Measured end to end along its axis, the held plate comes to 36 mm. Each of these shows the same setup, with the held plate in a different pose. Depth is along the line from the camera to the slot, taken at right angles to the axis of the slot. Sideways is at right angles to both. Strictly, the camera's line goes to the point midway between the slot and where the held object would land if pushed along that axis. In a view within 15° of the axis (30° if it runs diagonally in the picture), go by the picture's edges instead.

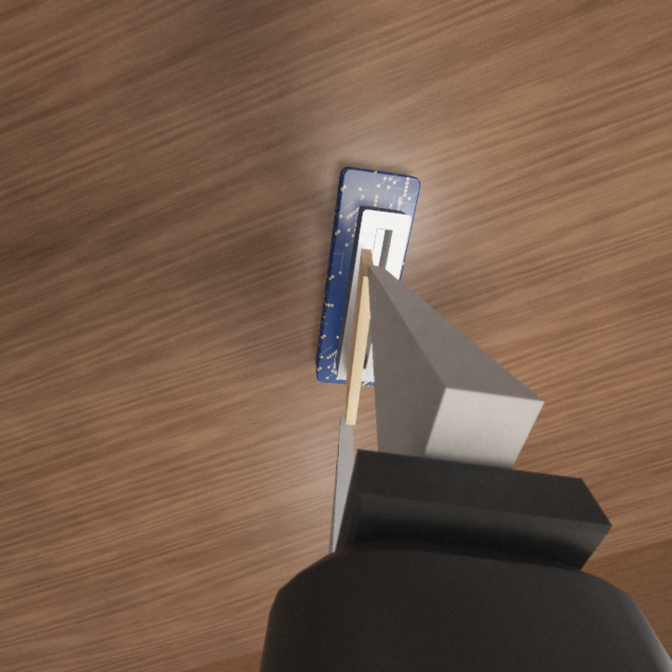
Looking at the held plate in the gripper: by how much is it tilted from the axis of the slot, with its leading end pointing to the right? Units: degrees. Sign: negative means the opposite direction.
7
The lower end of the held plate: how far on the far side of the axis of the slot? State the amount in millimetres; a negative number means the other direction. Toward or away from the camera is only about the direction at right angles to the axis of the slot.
3.1
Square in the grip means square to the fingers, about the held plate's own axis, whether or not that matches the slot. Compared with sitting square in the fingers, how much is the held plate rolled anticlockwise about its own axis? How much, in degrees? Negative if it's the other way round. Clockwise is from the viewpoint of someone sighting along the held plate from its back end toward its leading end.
3
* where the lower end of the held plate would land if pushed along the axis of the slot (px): [356, 316]

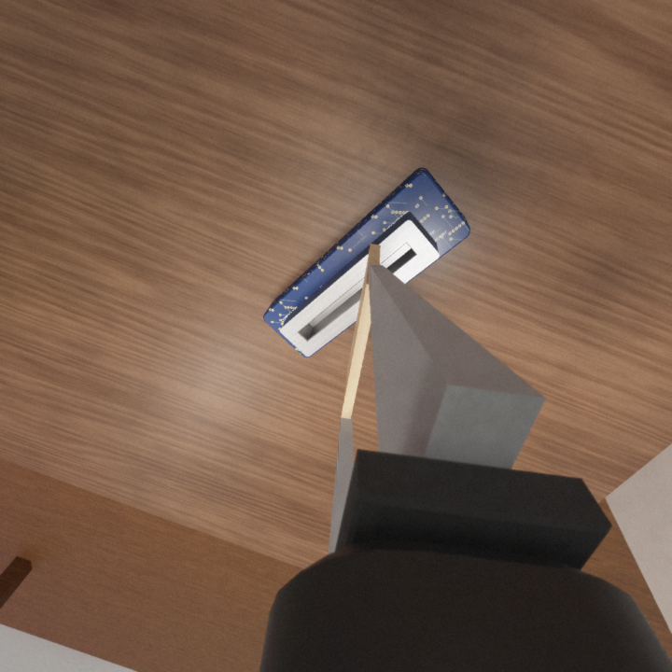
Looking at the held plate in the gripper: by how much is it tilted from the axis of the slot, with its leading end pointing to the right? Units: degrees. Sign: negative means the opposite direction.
-3
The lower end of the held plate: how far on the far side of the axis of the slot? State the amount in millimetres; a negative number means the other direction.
4.5
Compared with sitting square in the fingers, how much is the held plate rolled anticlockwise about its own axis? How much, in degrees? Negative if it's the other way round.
0
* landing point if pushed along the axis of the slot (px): [363, 308]

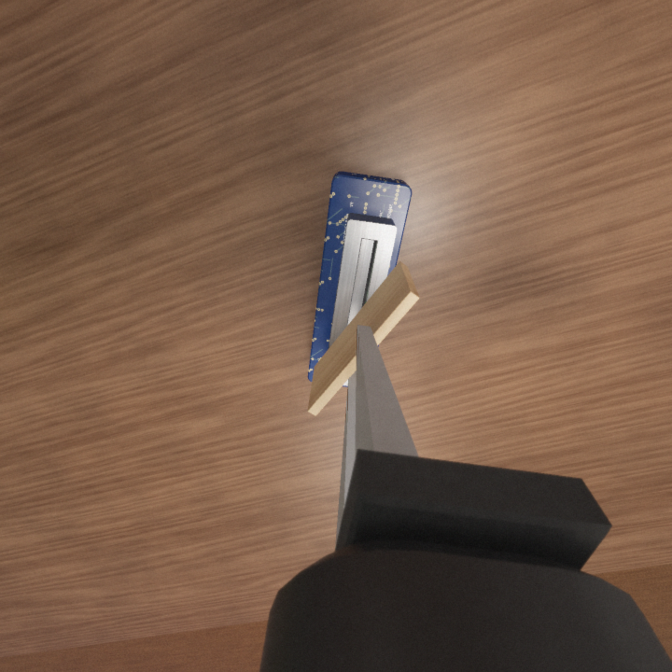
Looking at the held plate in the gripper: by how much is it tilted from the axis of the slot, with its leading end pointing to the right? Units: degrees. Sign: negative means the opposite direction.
0
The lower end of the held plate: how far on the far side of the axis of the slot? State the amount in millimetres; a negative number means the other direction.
2.9
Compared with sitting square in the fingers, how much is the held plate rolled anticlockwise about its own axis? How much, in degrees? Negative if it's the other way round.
-27
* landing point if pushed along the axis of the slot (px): [357, 318]

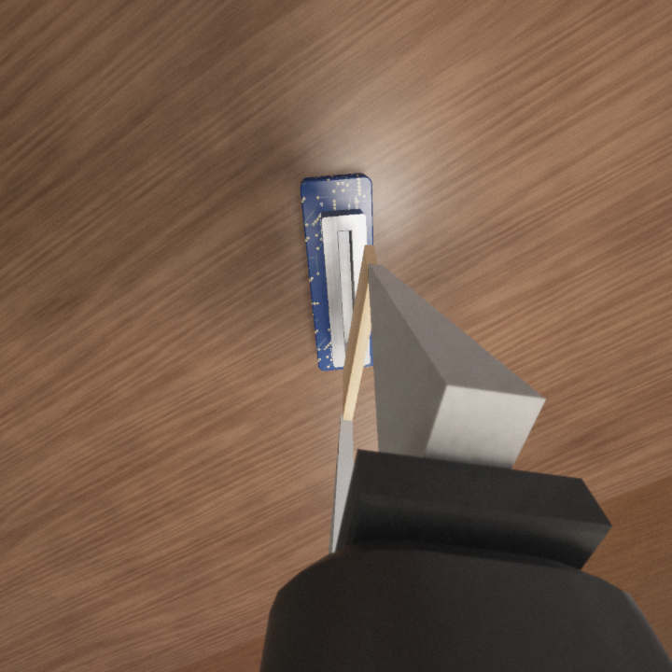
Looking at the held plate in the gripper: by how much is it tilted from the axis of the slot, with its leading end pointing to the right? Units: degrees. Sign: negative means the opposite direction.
6
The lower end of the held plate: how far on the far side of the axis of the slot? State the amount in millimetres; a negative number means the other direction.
-1.7
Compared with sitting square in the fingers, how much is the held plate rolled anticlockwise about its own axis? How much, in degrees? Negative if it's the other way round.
1
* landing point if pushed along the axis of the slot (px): [351, 293]

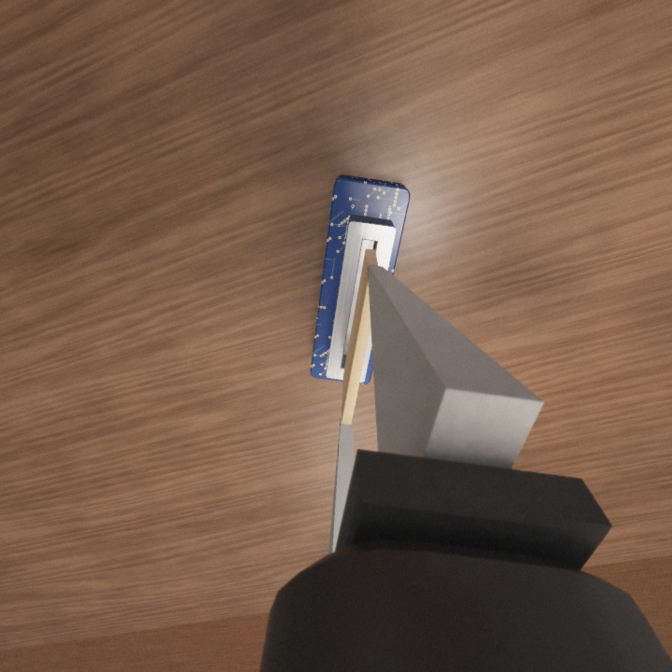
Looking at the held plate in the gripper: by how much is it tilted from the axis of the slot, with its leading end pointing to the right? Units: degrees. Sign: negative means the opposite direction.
0
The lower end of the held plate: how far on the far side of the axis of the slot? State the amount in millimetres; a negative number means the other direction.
0.0
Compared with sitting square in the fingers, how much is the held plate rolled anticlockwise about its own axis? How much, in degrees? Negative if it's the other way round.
0
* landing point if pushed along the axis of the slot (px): [357, 310]

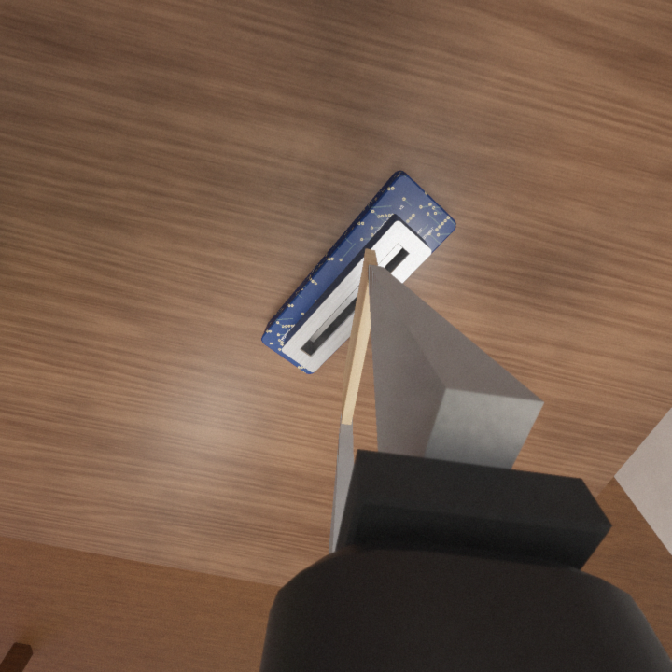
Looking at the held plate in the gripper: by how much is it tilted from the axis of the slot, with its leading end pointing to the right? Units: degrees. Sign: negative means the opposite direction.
0
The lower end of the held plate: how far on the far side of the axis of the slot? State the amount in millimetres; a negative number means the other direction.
6.4
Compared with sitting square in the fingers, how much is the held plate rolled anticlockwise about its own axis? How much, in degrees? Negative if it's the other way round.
0
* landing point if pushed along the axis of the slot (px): [357, 317]

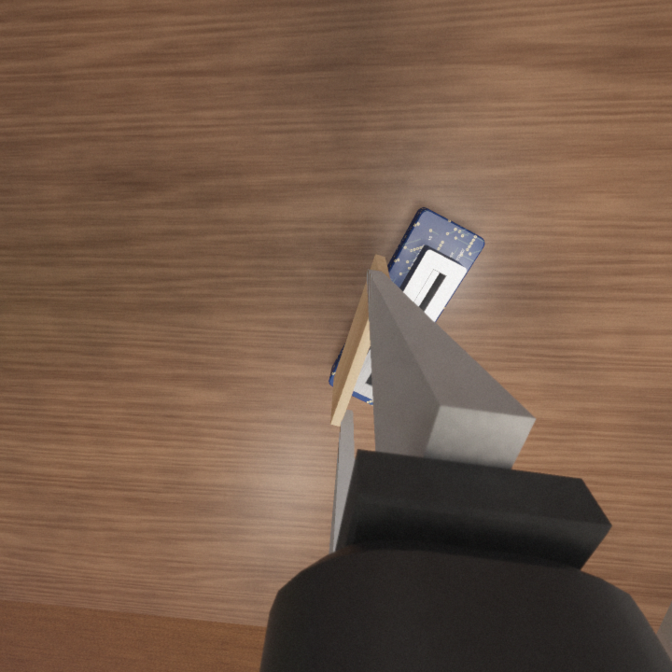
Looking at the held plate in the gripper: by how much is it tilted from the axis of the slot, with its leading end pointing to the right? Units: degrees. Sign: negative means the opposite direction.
-3
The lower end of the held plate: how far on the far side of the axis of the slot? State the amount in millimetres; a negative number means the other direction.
-11.6
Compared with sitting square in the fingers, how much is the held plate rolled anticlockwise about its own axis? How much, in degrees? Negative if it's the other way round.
-8
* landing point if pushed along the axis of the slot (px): [358, 313]
